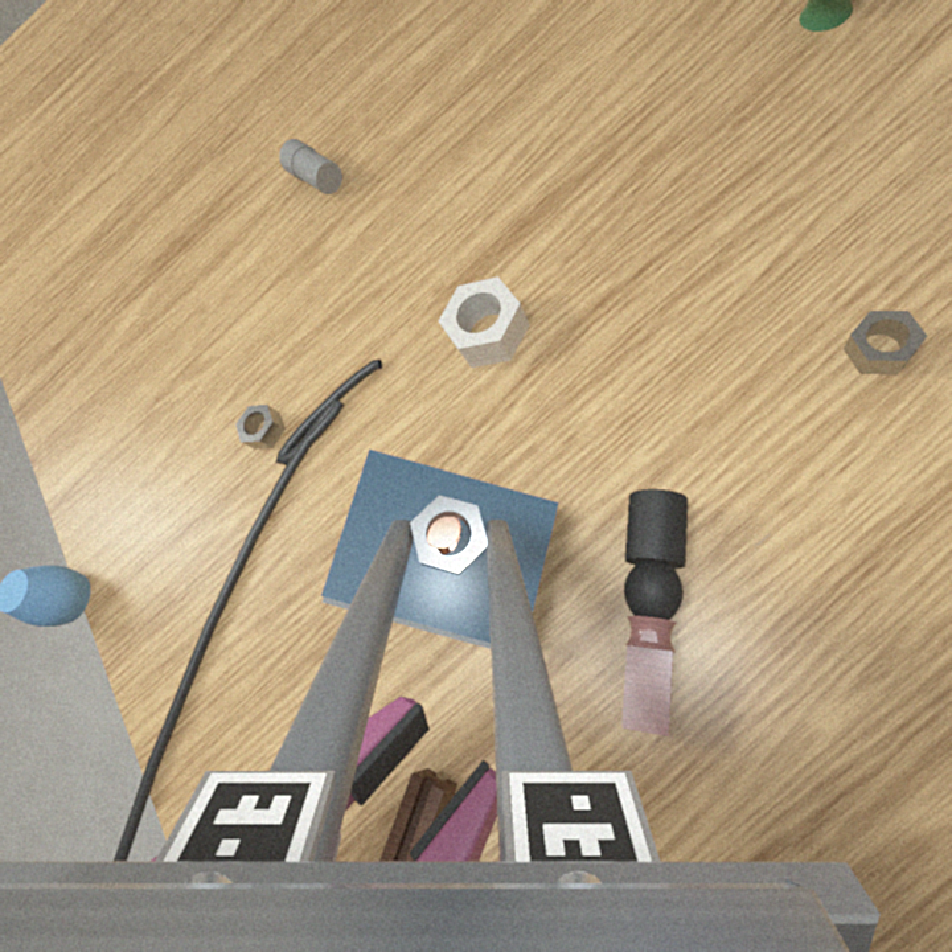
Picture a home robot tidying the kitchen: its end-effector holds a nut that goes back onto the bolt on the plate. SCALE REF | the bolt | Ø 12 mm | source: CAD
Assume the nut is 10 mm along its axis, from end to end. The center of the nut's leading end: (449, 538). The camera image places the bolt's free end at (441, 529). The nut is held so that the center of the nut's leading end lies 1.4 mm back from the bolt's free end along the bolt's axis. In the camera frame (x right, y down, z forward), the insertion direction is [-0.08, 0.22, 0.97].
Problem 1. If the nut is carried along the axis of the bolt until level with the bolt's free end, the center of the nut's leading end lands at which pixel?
(449, 538)
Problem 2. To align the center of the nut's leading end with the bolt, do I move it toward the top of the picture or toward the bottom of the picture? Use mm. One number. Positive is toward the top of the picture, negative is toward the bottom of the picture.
3
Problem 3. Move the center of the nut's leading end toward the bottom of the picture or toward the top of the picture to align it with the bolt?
Up
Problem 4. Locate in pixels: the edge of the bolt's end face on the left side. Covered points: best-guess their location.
(421, 528)
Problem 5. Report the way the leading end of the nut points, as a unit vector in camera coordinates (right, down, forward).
[-0.03, 0.23, 0.97]
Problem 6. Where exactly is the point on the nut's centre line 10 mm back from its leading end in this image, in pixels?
(448, 533)
